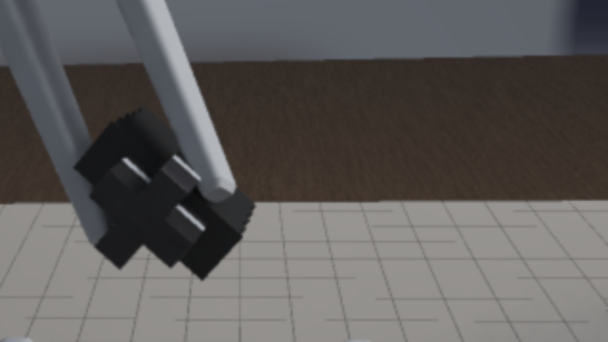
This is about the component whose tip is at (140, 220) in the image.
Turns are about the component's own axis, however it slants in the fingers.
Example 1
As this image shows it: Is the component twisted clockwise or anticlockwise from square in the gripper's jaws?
Anticlockwise
